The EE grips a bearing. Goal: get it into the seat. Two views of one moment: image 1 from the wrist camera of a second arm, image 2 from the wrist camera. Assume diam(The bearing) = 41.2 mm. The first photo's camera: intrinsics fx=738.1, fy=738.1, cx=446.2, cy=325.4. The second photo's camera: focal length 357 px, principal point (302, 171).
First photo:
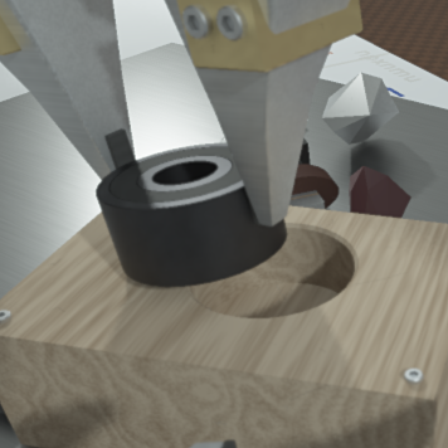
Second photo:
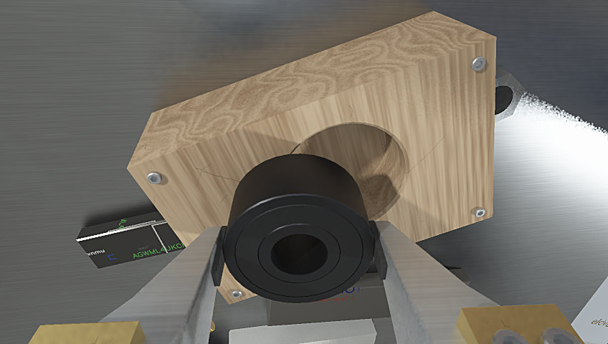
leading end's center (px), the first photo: (206, 245)
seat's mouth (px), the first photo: (272, 266)
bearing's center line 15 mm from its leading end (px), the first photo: (190, 191)
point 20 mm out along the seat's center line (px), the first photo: (261, 196)
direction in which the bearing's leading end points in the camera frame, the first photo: [0.08, 0.83, 0.55]
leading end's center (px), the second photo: (297, 209)
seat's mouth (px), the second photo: (344, 183)
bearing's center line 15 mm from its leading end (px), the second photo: (298, 242)
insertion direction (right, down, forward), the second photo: [-0.16, -0.56, 0.82]
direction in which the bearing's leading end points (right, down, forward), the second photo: [-0.03, -0.54, 0.84]
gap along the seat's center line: 4.2 mm
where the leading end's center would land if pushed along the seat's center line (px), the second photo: (295, 201)
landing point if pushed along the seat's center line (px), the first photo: (209, 259)
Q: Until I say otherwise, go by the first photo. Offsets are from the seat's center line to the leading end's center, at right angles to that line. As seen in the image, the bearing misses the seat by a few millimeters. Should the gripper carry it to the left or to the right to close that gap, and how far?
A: To the right, 15.2 mm
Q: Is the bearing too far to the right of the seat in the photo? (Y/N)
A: N
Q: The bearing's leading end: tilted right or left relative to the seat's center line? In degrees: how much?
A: right, 4°
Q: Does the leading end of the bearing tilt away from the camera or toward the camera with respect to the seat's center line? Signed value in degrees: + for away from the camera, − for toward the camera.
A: -6
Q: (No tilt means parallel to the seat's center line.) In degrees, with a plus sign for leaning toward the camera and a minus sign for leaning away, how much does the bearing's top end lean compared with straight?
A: -6°
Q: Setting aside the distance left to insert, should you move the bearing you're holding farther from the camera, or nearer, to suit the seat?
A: Nearer
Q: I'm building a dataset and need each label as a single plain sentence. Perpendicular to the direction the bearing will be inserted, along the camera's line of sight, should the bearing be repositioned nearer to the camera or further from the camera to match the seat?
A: It should be repositioned nearer to the camera.
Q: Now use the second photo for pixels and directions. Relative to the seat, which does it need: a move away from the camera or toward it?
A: toward
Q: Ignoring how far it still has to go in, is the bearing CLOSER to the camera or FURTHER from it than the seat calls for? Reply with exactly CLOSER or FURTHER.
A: FURTHER
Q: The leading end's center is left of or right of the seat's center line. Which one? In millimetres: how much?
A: left, 17.0 mm
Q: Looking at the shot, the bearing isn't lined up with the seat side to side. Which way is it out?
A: Left
